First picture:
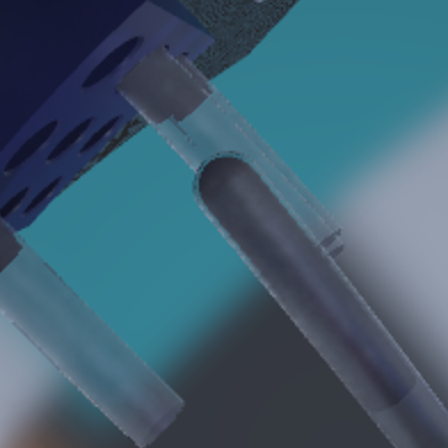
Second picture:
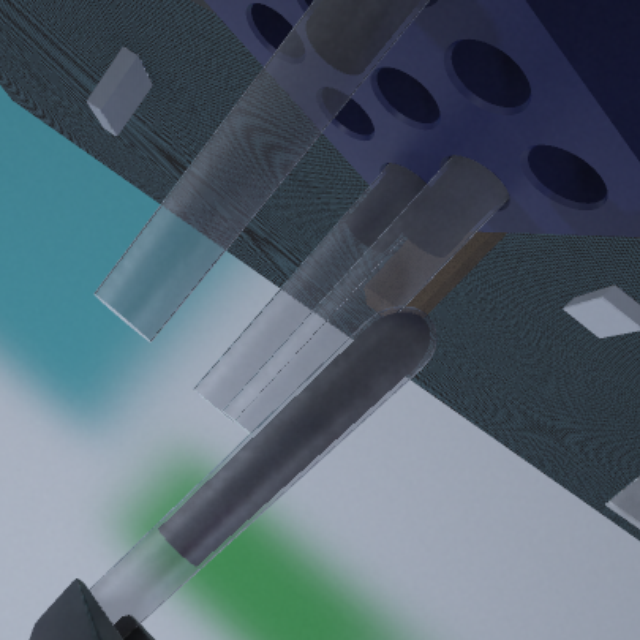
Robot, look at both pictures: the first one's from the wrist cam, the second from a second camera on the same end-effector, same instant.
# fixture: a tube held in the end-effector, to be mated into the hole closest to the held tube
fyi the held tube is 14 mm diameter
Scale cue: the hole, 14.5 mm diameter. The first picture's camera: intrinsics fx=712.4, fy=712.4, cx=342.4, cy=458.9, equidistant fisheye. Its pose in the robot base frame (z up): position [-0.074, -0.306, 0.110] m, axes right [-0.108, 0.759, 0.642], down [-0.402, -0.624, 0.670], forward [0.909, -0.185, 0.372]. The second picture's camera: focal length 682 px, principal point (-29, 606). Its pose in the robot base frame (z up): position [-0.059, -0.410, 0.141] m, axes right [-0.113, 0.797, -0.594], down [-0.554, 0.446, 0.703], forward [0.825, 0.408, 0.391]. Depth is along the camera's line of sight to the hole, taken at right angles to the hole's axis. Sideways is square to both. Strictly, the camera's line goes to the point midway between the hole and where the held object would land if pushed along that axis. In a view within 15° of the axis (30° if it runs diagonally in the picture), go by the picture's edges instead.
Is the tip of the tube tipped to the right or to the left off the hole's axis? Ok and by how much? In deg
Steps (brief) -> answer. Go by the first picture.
Tip at (206, 159)
50 mm back along its center line: (359, 350)
If it were straight, that would be at (371, 341)
The difference has a component of 14.1 px to the left
At about 4.81 px/mm, that's 14.1 / 4.81 = 2.9 mm
Its rear end leans asin(2.9 / 50) = 3° that way, so its tip points to the right
Answer: 3° right
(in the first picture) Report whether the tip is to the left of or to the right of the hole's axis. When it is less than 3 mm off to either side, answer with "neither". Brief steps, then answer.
Tip at (206, 159), hole at (112, 64)
Gap along the axis ≈ 27.0 mm
Pushed straight in, it lands at (115, 63)
Its miss has a component of 3.1 px to the right
Scale that way ≈ 5.22 px/mm
Offset = 3.1 / 5.22 = 0.6 mm
Answer: neither
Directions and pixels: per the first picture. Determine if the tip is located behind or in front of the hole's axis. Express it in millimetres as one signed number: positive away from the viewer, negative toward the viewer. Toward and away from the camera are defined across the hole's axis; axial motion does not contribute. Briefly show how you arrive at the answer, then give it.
The first picture: tip at (206, 159), hole at (112, 64)
The second picture: tip at (424, 315), hole at (562, 178)
Let g be the gap along the axis, d the offset away from the first picture's camera, and s the offset to the right in the first picture
s ≈ 0.6 mm
In the first picture it looks 26.5 mm out along the axis: 0.97 g + 0.24 d = 26.5
In the second picture it looks -0.3 mm across the axis (right is positive): -0.65 d + 0.76 s = -0.3
Solving: g = 27.0 mm, d = 1.2 mm
Answer: 1.2
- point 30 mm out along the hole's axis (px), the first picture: (214, 172)
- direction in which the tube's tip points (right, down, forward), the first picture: [-0.60, -0.70, -0.39]
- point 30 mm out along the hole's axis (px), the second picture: (414, 329)
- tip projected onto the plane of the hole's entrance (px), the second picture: (557, 180)
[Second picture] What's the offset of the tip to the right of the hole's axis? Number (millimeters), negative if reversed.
-0.3
